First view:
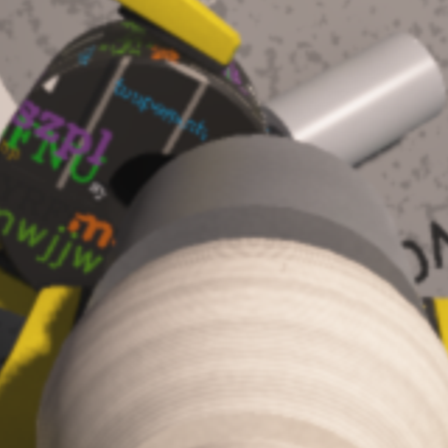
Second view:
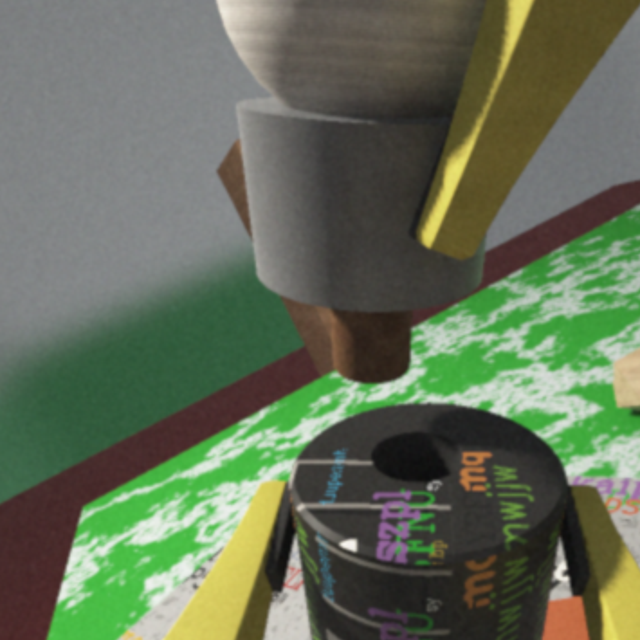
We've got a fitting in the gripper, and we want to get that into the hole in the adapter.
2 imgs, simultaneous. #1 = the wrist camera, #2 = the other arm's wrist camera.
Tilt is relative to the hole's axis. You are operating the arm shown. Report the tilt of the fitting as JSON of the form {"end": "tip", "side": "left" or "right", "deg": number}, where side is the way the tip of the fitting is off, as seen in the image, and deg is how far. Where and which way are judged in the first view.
{"end": "tip", "side": "right", "deg": 5}

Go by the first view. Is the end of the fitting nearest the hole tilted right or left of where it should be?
right

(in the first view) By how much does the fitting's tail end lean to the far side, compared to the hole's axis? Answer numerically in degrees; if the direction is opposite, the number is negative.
0

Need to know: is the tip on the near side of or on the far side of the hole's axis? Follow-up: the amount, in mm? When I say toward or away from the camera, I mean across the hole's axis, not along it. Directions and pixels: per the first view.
0.4 mm to the near side
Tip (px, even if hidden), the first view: (259, 218)
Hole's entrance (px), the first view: (156, 200)
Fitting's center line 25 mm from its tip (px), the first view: (257, 286)
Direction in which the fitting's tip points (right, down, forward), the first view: [0.02, -0.38, 0.92]
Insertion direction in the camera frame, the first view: [-0.07, -0.39, 0.92]
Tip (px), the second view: (372, 366)
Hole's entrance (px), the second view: (417, 455)
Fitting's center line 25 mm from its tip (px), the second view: (371, 244)
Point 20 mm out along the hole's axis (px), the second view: (417, 360)
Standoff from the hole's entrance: 12.6 mm
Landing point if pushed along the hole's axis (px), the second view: (374, 418)
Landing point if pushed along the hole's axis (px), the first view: (253, 191)
